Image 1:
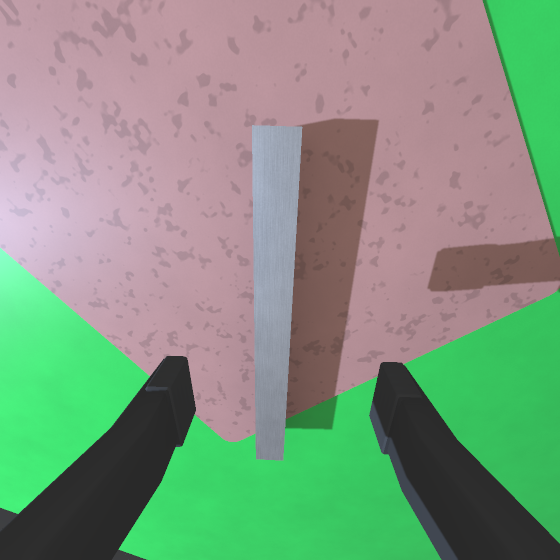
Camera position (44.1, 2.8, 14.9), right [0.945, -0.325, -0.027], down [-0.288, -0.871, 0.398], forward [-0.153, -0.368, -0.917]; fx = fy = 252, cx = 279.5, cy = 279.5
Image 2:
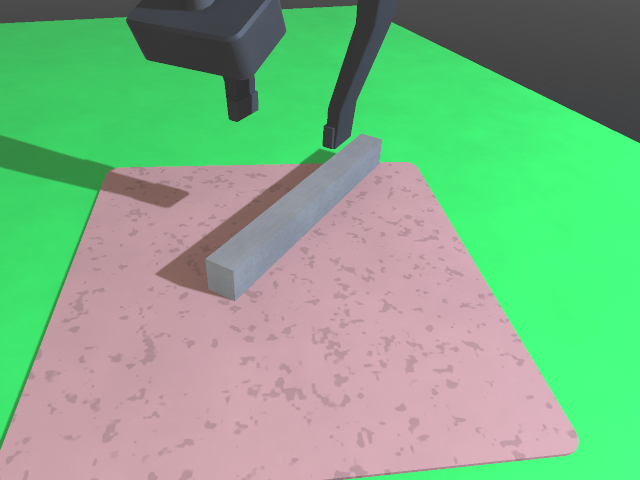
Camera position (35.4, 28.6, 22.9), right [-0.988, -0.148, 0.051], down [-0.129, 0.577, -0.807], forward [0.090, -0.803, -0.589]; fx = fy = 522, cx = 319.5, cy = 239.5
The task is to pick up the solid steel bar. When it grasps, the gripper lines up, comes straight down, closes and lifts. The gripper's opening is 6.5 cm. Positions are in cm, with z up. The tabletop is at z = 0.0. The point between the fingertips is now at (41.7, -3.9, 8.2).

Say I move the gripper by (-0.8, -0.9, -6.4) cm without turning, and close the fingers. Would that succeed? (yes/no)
yes

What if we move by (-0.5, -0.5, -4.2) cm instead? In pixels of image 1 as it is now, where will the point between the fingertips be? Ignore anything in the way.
(278, 333)

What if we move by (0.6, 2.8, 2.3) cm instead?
(266, 371)

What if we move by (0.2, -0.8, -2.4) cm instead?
(294, 357)

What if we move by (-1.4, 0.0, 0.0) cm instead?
(246, 395)
